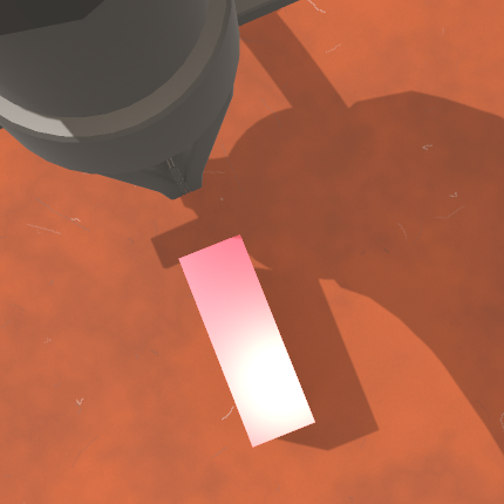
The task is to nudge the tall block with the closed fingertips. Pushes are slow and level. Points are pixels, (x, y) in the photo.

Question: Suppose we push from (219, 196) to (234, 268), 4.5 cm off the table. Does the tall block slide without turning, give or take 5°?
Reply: Yes
